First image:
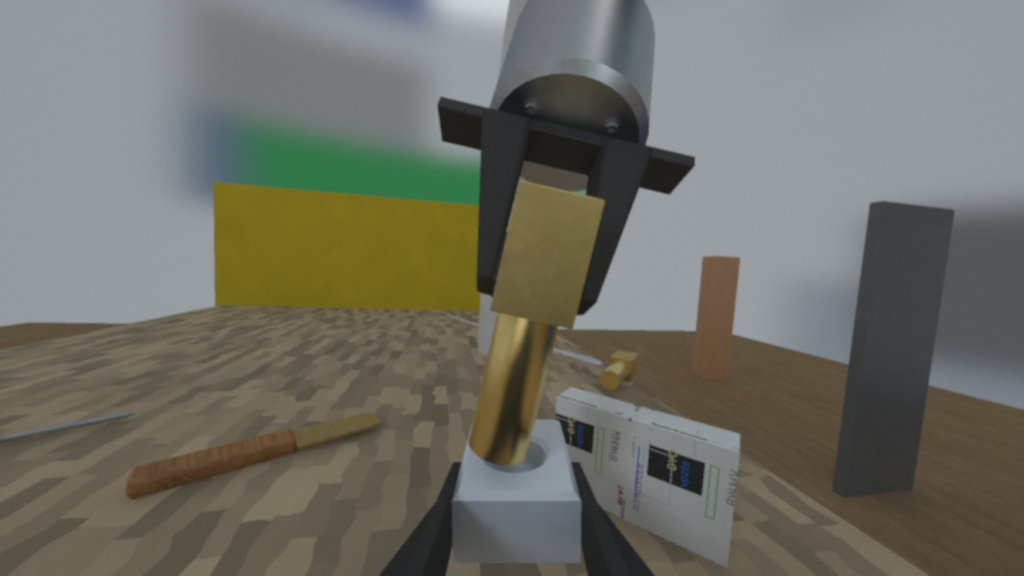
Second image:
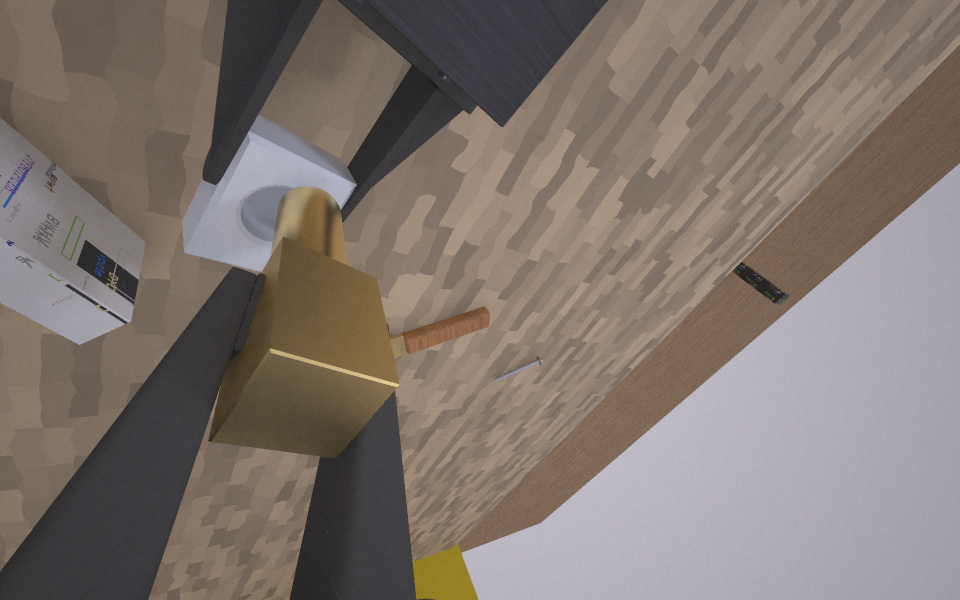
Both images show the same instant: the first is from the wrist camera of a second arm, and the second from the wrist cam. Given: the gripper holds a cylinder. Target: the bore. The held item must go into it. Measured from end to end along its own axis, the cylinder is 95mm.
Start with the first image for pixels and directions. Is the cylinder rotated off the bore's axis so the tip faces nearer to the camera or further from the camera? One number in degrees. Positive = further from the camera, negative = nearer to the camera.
1
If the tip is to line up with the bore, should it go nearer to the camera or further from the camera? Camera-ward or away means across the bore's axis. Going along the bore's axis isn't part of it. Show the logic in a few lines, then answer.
The first image: tip at (498, 446), bore at (514, 450)
The second image: tip at (310, 214), bore at (278, 218)
Let g be the gap along the axis, d the offset away from the first image's camera, and s the offset to the right in the first image
s ≈ -6.6 mm
In the first image it looks 1.5 mm out along the axis: 0.86 g + 0.51 d + 0.01 s = 1.5
In the second image it looks 11.3 mm across the axis (right is positive): -0.59 d - 0.81 s = 11.3
Solving: g = 7.8 mm, d = -10.1 mm
So: further
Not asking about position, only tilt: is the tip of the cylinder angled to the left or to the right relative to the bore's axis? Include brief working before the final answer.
Tip at (498, 446)
50 mm back along its center line: (527, 319)
If it were straight, that would be at (496, 316)
The difference has a component of 31.1 px to the right
At about 2.72 px/mm, that's 31.1 / 2.72 = 11.4 mm
Its rear end leans asin(11.4 / 50) = 13° that way, so its tip points to the left
So: left
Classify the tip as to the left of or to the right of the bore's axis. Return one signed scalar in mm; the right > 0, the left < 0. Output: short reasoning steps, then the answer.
Tip at (498, 446), bore at (514, 450)
Gap along the axis ≈ 7.9 mm
Pushed straight in, it lands at (498, 465)
Its miss has a component of 16.5 px to the left
Scale that way ≈ 2.51 px/mm
Offset = 16.5 / 2.51 = 6.6 mm
So: -6.6
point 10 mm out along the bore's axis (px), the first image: (514, 427)
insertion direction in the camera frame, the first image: [0.01, 1.00, 0.08]
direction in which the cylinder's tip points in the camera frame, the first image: [-0.22, 0.97, 0.09]
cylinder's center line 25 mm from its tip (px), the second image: (309, 246)
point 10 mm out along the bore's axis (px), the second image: (282, 232)
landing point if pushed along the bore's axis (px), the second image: (306, 203)
